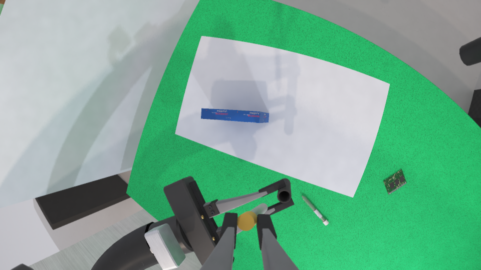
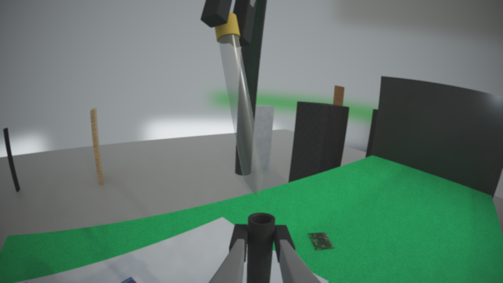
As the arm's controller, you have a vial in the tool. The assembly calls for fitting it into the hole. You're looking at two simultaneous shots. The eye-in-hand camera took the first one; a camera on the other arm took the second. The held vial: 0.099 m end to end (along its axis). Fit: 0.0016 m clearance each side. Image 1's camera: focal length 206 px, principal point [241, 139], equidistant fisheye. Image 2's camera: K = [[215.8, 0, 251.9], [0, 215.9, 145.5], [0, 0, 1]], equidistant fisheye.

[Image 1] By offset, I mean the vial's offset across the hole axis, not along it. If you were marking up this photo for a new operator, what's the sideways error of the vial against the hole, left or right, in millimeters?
Left, 21.6 mm
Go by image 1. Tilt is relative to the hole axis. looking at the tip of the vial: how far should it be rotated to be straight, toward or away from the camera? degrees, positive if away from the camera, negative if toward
-11.8°
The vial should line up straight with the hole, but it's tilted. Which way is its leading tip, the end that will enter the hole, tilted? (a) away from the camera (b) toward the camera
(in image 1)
a
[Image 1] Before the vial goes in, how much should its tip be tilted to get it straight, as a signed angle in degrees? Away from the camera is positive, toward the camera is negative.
-11.8°
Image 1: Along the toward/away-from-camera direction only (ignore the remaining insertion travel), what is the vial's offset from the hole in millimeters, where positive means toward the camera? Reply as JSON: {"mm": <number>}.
{"mm": -9.6}
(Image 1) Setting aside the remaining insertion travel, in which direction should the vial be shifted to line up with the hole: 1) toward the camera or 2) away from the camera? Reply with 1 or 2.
1
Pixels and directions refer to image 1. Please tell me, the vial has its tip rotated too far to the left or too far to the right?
Too far to the right.
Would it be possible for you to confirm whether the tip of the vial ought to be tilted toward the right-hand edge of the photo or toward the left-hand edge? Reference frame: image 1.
It ought to be tilted toward the left-hand edge.
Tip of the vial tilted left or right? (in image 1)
Right
